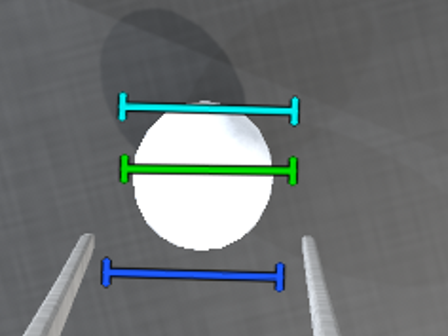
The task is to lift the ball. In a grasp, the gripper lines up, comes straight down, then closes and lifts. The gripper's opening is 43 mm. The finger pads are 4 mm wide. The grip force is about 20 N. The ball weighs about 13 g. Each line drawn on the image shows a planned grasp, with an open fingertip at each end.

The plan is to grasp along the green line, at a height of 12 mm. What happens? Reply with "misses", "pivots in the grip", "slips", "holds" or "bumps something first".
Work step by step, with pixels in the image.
Open fingertips: (124, 168) and (292, 170)
Way in: clear.
The fingers overlap it by 23 mm from their tips.
Width at the pads: 33 mm
Once gripped, the pads press on it head-on.
Weight: about 13 g
Center of mass: (203, 173), 1 mm horizontally from the middle of where it's gripped
The pads can hold that.
Answer: holds
